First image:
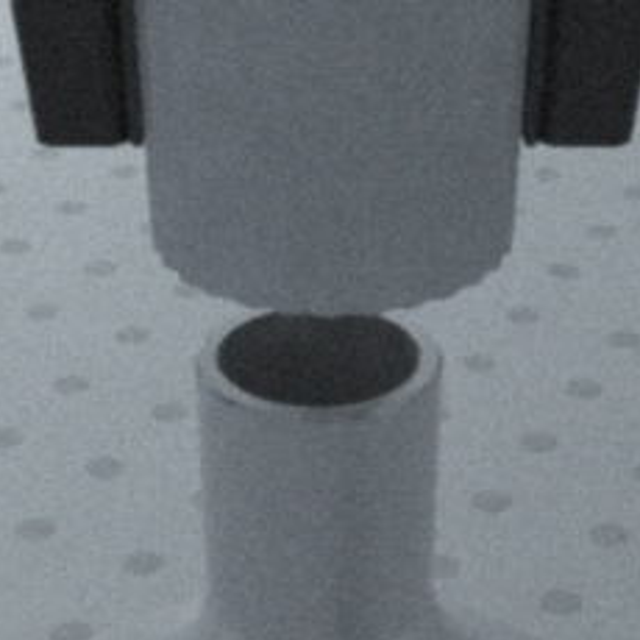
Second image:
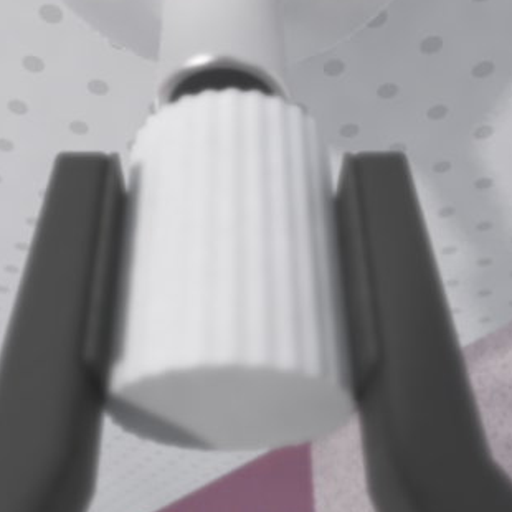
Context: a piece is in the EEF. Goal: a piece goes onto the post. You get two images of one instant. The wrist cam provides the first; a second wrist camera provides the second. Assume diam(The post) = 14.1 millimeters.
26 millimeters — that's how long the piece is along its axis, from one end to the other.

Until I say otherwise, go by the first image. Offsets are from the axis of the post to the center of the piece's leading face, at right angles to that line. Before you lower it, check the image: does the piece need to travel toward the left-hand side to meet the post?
Yes
